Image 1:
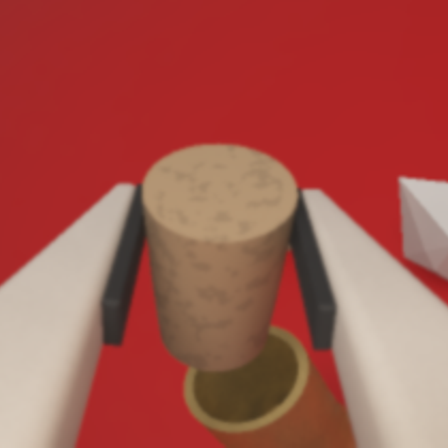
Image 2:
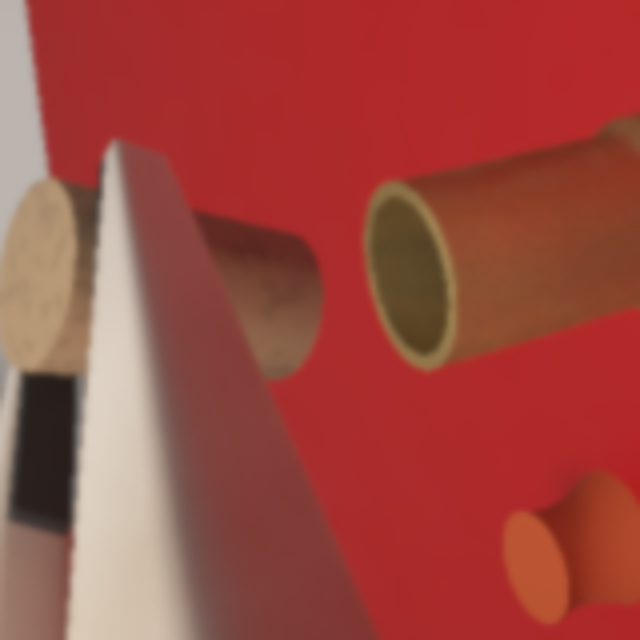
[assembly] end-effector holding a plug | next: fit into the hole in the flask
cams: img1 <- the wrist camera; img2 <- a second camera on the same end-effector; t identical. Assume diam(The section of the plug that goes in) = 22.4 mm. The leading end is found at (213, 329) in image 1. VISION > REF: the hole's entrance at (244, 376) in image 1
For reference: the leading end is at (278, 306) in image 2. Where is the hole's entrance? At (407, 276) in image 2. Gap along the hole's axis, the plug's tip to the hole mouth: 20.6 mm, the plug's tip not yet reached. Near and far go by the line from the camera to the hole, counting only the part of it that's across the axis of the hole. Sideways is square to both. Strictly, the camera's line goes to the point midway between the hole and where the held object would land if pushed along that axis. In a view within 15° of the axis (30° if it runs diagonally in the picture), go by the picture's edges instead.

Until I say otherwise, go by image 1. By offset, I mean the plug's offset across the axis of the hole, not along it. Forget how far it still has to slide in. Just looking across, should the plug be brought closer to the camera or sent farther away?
farther away
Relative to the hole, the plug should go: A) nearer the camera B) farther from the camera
B
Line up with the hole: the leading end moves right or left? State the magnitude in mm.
Left, 0.7 mm
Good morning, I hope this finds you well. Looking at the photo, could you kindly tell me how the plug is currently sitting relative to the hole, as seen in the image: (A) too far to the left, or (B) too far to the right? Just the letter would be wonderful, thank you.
B
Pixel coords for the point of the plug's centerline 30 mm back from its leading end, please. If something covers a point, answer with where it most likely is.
(218, 217)
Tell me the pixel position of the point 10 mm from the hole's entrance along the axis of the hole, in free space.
(227, 353)
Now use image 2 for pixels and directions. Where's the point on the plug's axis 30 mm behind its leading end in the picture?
(78, 280)
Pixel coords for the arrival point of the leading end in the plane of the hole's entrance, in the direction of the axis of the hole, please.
(412, 273)
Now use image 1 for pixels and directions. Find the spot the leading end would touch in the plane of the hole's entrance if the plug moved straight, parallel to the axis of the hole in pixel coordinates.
(250, 378)
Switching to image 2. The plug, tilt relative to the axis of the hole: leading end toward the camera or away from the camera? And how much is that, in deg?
Away, 16.6°
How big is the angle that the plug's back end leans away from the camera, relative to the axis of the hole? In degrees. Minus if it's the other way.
-16.6
